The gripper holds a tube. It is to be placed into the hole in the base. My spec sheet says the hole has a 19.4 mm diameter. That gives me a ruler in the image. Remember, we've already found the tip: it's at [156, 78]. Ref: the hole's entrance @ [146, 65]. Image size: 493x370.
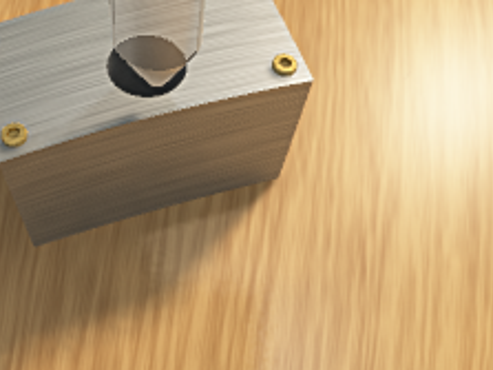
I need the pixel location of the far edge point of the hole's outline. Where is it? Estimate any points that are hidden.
[146, 35]
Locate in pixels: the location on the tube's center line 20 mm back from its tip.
[157, 26]
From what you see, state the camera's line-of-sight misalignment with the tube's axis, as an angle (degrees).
34 degrees
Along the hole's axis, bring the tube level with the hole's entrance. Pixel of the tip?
[156, 98]
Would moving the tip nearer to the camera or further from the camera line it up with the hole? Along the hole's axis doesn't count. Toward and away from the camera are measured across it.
further
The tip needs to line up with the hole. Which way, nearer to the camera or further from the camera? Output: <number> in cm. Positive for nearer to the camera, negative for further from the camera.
-1.0
